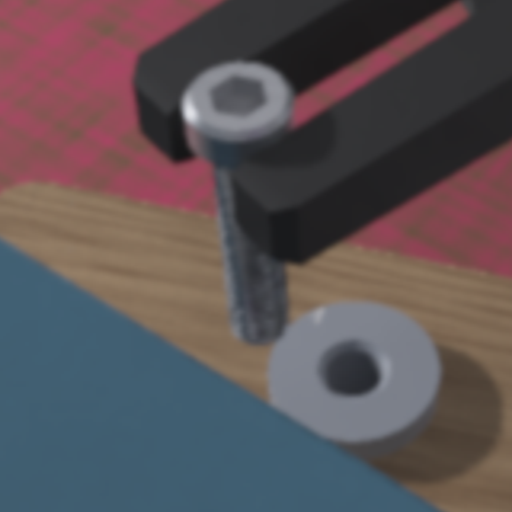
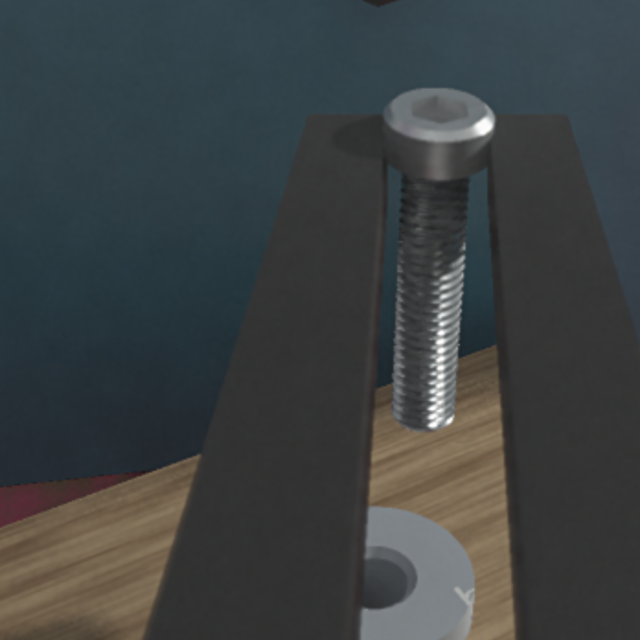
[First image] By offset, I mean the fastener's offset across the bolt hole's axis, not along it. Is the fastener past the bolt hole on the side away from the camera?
No
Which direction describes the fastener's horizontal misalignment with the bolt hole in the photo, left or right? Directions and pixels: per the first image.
Left
